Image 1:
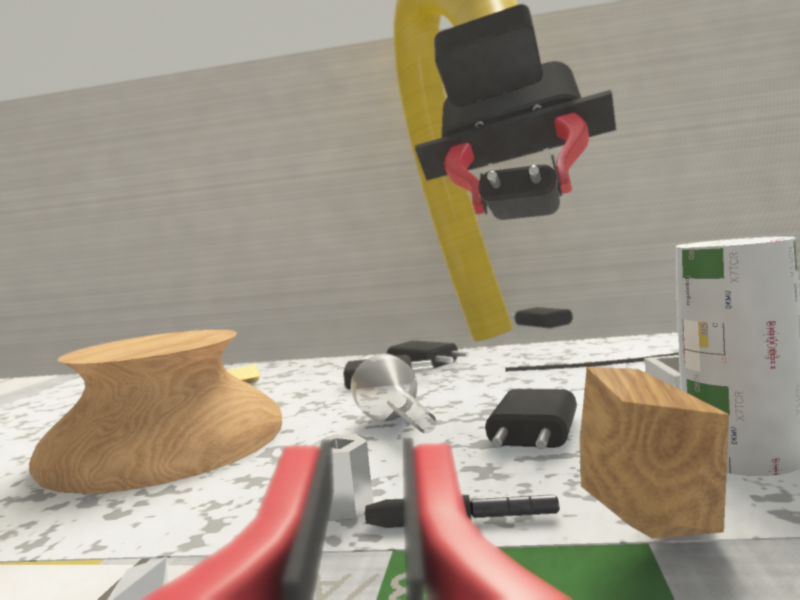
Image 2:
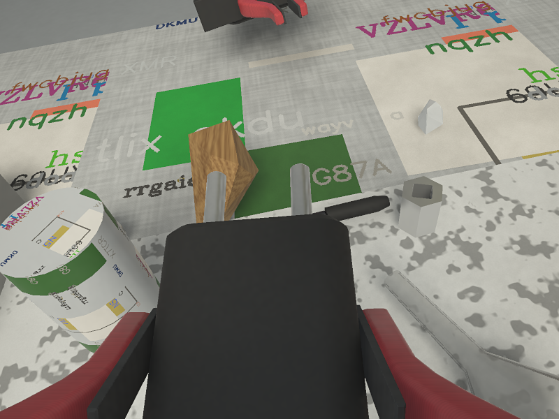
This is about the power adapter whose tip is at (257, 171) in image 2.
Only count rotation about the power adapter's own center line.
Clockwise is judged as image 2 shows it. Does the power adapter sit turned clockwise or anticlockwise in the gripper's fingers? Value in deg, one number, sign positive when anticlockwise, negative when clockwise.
8

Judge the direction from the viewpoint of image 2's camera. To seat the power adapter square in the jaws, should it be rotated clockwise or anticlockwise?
Clockwise
